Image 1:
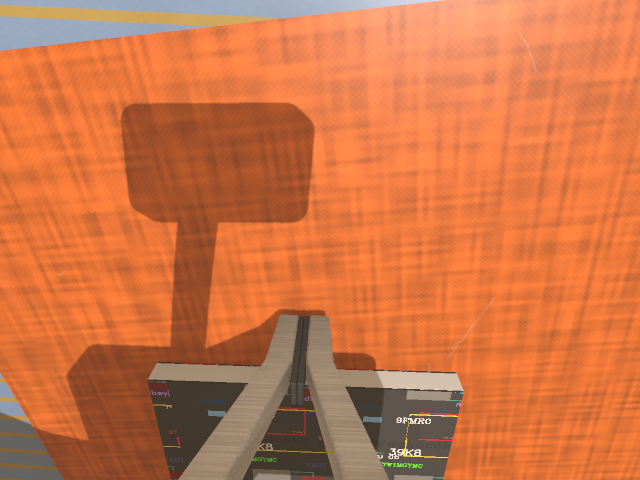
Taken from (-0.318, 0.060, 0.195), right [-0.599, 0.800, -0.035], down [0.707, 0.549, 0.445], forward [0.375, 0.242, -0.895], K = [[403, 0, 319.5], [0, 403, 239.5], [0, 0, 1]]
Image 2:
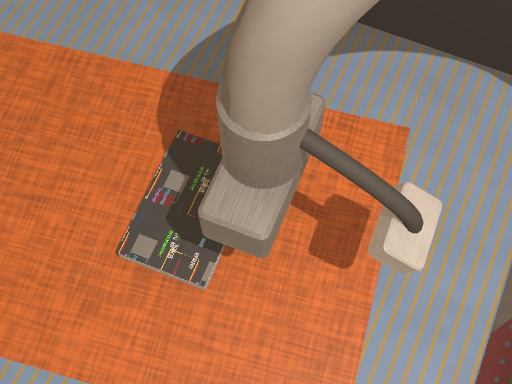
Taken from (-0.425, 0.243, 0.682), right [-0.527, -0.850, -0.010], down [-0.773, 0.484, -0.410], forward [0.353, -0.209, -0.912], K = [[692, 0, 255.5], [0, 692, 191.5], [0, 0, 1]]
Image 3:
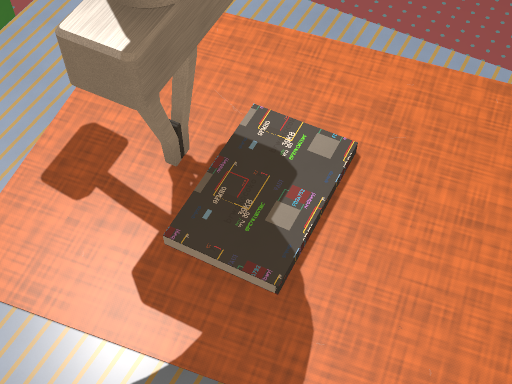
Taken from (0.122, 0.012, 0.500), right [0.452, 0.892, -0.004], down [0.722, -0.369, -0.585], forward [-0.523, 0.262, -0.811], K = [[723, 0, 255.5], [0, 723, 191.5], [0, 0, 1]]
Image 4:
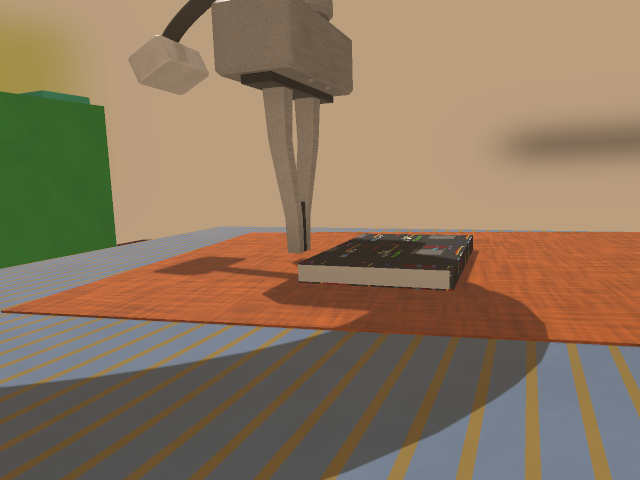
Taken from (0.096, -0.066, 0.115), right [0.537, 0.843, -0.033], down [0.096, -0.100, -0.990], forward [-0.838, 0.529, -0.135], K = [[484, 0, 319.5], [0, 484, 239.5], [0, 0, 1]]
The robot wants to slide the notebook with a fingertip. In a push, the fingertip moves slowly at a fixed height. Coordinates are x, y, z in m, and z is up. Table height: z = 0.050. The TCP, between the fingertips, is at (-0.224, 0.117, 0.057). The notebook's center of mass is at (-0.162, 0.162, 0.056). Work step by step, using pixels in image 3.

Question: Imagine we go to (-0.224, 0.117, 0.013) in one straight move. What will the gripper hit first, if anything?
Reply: Path of the gripper's tip: (177, 154) to (182, 188)
Height above the table: 0.007 m to -0.037 m
After 0.007 m, a finger hits the table at (173, 157).
Answer: The table
